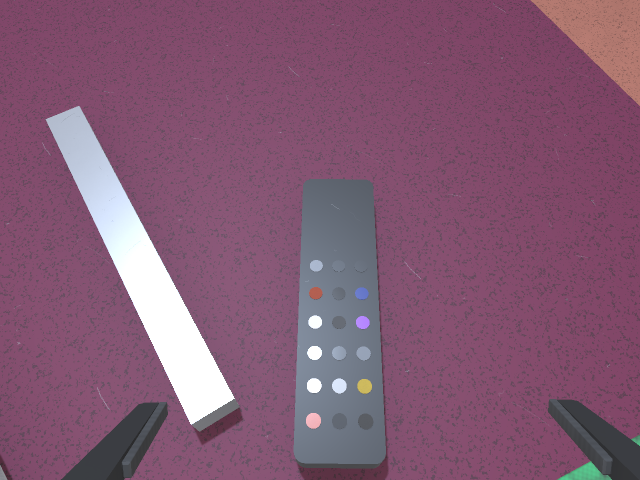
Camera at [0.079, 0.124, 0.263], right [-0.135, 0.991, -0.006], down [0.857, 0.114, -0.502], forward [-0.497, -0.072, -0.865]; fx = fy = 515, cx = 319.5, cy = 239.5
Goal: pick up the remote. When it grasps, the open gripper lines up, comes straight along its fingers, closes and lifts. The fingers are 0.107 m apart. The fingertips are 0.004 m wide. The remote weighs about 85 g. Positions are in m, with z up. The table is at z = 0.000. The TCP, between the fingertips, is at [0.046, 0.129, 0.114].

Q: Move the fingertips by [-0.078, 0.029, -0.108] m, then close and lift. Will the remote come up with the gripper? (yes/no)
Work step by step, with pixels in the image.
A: Open fingertips: [314, 310] and [514, 309]
Their height above the table: 0.007 m
Way in: a finger hits the remote at [312, 321].
Answer: no
